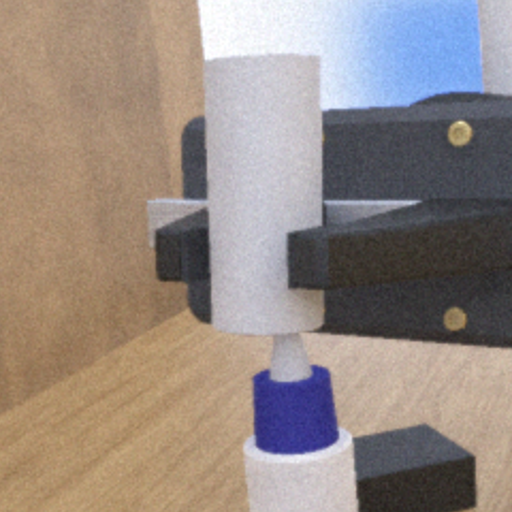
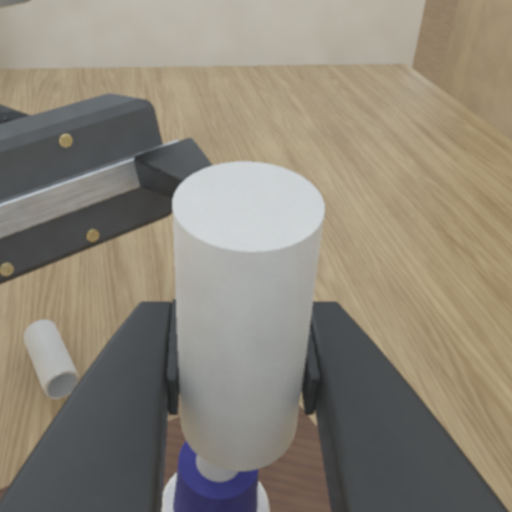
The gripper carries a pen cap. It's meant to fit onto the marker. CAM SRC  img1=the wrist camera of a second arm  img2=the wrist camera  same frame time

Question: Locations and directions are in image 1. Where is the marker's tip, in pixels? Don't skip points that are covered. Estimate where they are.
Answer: (286, 330)
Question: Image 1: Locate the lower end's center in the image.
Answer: (267, 325)
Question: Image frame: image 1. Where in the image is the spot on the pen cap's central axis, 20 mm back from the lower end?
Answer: (265, 214)
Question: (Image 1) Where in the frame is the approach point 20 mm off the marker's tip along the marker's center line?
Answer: (276, 220)
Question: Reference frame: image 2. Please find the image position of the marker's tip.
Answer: (220, 428)
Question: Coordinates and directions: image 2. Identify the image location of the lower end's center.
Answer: (238, 416)
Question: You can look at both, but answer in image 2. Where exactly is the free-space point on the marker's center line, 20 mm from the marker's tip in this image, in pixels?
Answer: (227, 341)
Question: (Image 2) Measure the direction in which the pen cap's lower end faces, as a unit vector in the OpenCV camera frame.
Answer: [-0.01, 0.84, 0.54]
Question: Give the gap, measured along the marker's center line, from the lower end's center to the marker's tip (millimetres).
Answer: 1
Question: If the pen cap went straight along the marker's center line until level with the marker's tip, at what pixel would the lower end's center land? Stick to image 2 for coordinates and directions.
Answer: (237, 421)
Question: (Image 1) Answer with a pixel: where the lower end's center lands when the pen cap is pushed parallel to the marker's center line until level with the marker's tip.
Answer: (268, 332)
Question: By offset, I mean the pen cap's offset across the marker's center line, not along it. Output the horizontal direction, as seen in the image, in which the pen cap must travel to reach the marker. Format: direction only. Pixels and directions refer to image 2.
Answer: left
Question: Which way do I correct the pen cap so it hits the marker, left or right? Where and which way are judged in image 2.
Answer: left
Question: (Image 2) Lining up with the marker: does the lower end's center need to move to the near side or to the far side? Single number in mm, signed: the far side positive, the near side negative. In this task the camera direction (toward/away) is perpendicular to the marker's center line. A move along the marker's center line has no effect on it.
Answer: -2
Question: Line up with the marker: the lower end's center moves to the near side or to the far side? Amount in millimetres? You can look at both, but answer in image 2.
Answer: 2 mm to the near side
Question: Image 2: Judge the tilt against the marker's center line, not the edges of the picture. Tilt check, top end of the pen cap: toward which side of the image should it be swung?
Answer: Right
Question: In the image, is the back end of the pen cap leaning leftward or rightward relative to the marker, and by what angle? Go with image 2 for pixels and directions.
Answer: Leftward, 2°
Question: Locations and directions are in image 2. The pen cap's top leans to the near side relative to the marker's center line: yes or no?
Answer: Yes
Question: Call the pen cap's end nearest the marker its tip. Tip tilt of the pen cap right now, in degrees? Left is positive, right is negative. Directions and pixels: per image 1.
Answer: +4°
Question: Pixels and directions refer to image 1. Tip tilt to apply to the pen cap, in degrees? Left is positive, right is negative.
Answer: -4°
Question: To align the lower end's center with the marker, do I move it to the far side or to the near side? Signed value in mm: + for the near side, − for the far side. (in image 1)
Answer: 0
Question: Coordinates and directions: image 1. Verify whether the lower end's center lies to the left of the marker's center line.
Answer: Yes
